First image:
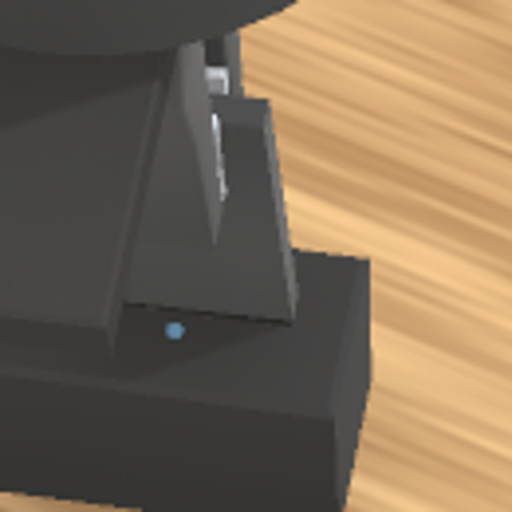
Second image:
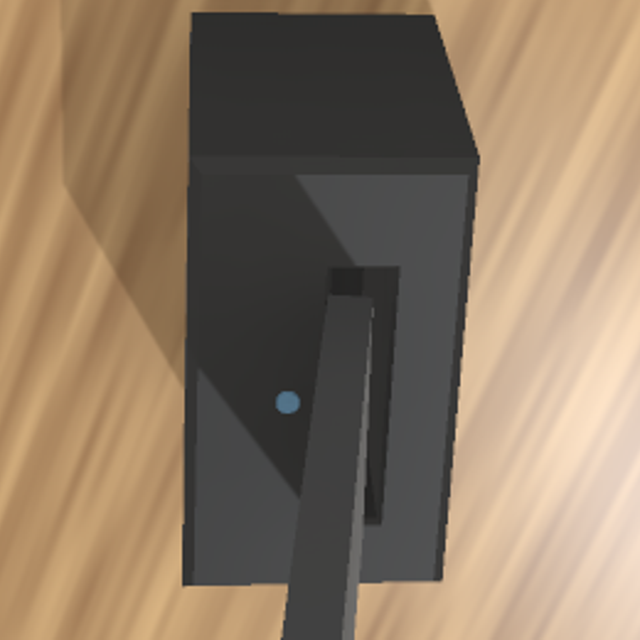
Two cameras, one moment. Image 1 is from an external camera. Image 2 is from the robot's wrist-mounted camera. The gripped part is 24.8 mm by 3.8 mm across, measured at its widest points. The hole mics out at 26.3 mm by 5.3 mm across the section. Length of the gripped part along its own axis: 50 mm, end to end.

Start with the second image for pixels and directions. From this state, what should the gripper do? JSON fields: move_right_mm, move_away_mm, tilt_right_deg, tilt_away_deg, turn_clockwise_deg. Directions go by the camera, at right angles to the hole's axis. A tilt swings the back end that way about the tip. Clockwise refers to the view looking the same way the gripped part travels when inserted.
{"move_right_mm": 1.0, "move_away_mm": -1.2, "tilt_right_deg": 9, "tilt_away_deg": 2, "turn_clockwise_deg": 1}
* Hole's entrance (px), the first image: (184, 292)
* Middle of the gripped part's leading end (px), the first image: (194, 296)
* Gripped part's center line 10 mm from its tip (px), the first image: (187, 260)
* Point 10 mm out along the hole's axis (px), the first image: (180, 245)
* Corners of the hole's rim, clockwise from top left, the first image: (82, 260), (295, 288), (287, 324), (73, 295)
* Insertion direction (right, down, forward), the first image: [-0.07, 0.59, 0.81]
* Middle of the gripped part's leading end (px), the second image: (346, 417)
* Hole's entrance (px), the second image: (355, 400)
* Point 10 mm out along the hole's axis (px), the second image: (366, 480)
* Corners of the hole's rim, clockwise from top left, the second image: (332, 270), (395, 269), (377, 521), (318, 522)
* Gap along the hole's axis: 0.5 mm
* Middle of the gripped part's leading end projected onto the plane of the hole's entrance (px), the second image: (345, 413)
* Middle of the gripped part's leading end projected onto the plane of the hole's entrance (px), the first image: (194, 298)
